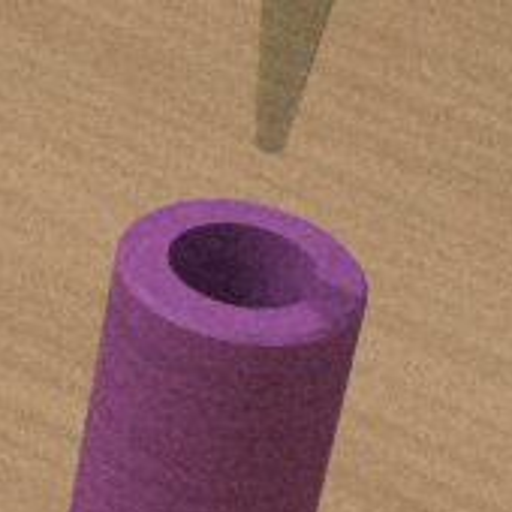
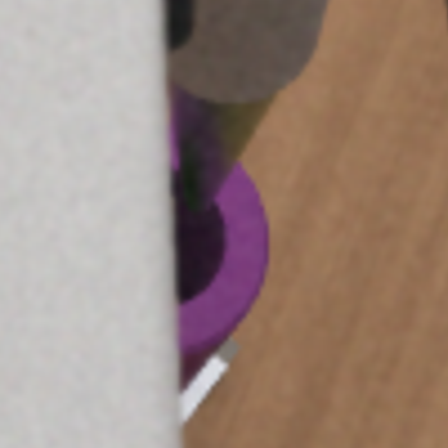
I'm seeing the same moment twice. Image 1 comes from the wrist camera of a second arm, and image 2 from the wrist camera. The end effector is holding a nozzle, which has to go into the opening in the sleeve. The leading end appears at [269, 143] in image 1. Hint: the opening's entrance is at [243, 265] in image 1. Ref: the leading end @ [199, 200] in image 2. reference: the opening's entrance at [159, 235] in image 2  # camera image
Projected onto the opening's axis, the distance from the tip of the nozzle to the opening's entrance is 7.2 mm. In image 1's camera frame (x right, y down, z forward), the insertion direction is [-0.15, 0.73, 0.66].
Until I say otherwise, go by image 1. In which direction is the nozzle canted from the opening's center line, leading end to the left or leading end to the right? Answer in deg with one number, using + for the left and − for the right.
-0.9

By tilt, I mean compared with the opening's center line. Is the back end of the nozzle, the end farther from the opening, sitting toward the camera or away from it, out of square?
Toward the camera

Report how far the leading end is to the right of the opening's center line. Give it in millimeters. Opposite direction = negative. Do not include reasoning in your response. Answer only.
0
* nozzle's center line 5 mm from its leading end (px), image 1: [283, 69]
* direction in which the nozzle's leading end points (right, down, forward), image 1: [-0.11, 0.63, 0.77]
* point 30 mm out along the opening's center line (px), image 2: [272, 71]
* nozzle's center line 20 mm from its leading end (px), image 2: [219, 86]
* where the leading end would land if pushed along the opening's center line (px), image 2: [174, 235]
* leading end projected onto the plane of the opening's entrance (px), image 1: [245, 256]
